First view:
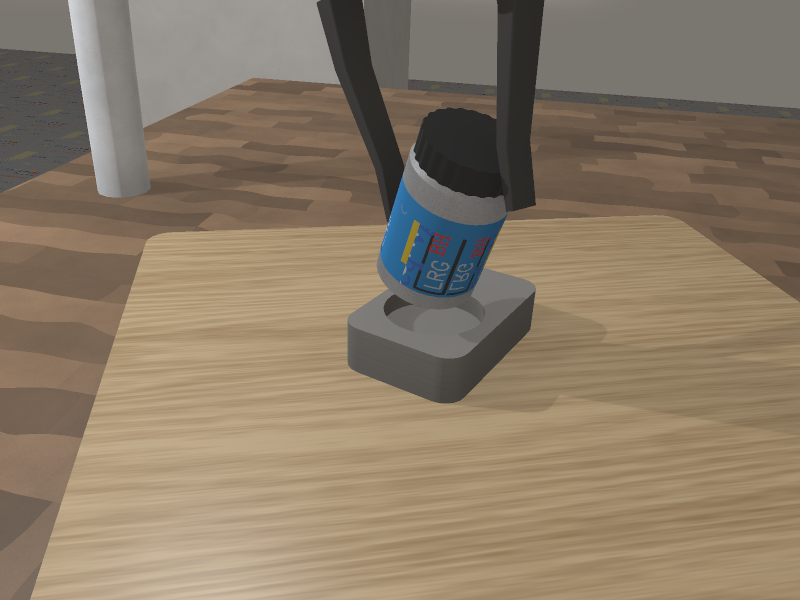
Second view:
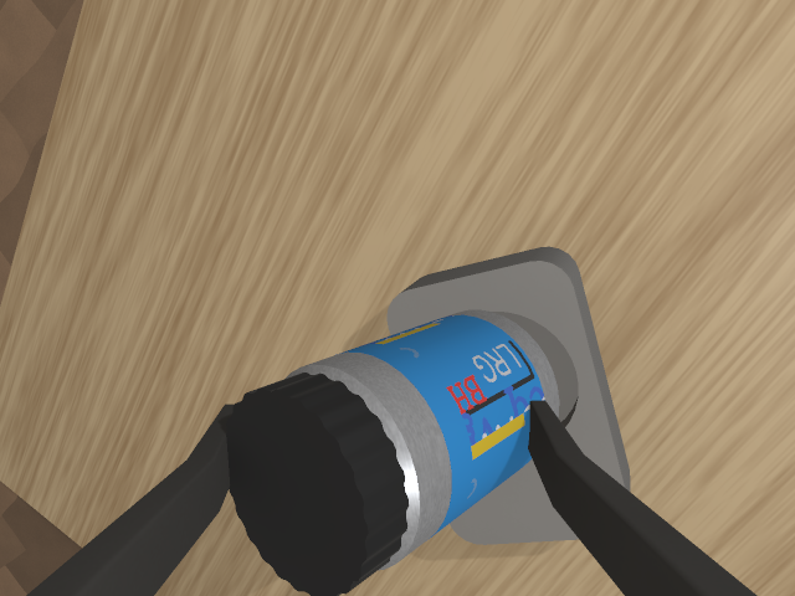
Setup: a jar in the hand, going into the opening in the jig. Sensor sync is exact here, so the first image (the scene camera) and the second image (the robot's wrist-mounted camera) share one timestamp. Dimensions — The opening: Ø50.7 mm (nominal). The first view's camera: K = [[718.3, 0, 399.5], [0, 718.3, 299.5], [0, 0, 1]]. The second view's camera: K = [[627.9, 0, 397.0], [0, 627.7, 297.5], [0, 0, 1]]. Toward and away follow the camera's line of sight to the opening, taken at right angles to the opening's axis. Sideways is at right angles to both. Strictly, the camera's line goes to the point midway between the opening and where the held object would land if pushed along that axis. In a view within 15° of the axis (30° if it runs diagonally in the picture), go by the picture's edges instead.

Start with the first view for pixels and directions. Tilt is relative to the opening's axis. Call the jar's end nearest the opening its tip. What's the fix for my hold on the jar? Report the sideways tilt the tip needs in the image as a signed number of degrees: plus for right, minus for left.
13°
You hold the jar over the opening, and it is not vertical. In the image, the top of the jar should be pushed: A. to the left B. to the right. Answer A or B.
A
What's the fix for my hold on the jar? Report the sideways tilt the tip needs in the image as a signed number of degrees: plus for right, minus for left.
13°
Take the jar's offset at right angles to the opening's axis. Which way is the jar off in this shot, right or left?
It's off to the left.
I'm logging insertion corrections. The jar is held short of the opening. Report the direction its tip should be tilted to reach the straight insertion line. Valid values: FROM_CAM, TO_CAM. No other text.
TO_CAM
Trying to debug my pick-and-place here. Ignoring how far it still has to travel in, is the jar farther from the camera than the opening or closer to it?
Closer
